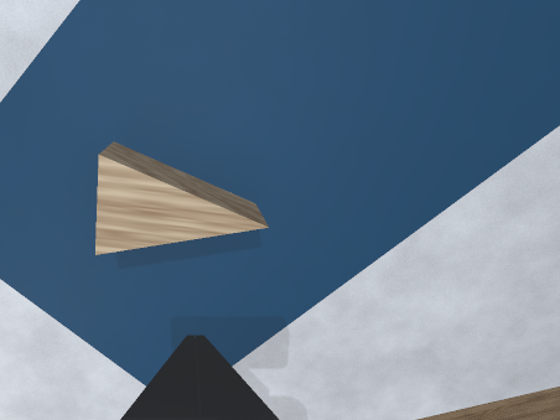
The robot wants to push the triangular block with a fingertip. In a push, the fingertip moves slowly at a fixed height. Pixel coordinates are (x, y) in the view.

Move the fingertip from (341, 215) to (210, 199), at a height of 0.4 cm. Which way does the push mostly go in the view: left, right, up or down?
left

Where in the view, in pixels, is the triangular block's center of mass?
(157, 202)

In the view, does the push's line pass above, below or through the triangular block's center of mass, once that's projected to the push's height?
Through it

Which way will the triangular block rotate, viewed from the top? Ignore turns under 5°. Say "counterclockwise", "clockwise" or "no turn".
no turn
